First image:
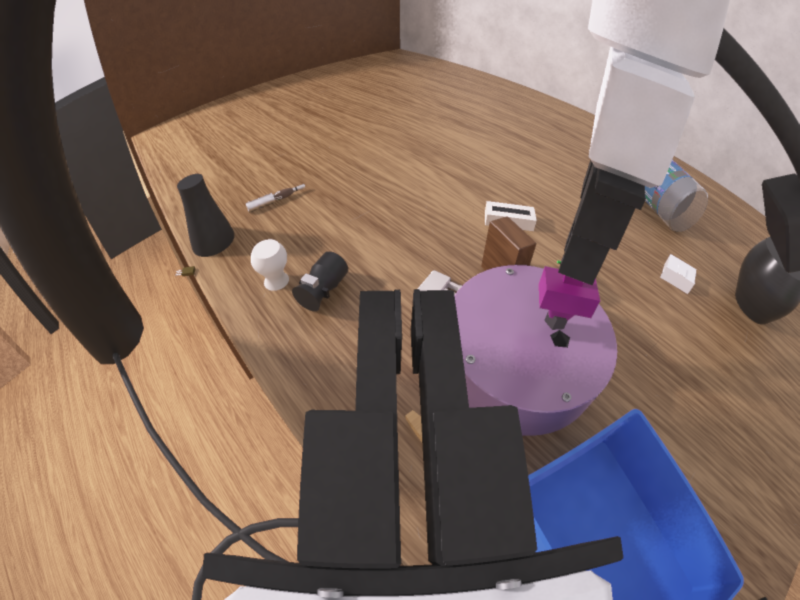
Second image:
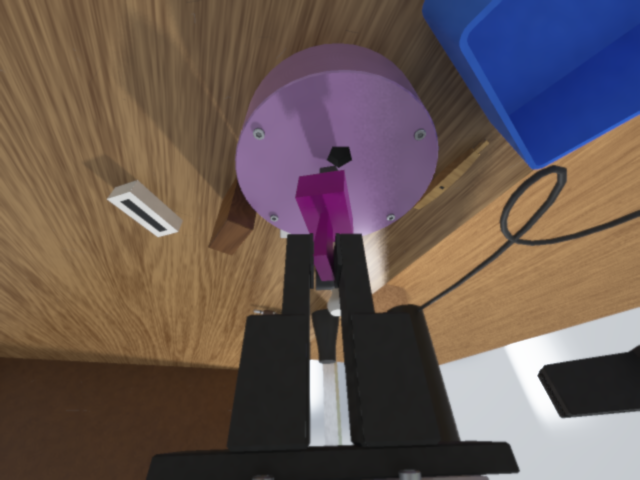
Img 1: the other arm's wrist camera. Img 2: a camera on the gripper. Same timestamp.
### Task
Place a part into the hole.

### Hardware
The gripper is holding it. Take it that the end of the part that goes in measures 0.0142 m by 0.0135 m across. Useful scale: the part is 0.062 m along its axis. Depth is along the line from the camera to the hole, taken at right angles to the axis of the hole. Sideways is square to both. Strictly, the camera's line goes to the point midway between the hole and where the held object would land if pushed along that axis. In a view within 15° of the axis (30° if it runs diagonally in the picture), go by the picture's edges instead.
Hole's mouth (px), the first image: [560, 339]
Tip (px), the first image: [554, 322]
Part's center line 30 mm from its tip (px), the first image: [569, 289]
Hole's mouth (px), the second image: [339, 156]
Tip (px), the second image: [329, 175]
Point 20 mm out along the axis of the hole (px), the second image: [342, 179]
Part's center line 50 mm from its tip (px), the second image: [325, 245]
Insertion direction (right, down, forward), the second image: [-0.03, -0.79, 0.61]
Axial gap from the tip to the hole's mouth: 7 mm
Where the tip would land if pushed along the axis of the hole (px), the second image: [329, 167]
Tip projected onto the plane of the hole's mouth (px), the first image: [551, 328]

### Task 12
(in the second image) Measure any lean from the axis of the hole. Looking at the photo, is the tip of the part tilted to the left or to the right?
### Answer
To the right.

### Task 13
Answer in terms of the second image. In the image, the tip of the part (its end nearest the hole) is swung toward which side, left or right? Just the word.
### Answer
right

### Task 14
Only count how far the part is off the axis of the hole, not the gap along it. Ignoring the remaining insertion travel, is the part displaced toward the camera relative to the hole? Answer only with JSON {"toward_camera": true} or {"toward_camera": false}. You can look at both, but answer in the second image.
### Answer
{"toward_camera": false}

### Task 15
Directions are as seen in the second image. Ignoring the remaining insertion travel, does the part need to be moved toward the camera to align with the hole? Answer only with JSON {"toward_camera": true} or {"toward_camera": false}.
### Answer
{"toward_camera": true}

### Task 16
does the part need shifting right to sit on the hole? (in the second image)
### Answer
yes

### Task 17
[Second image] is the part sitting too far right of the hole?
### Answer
no

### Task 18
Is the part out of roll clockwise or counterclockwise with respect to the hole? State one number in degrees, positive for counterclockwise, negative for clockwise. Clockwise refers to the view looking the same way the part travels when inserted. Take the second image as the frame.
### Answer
14

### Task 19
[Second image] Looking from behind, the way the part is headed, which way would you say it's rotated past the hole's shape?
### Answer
Counterclockwise.

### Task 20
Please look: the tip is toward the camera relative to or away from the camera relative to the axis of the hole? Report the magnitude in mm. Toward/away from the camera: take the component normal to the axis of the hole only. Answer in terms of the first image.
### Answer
Away, 4 mm
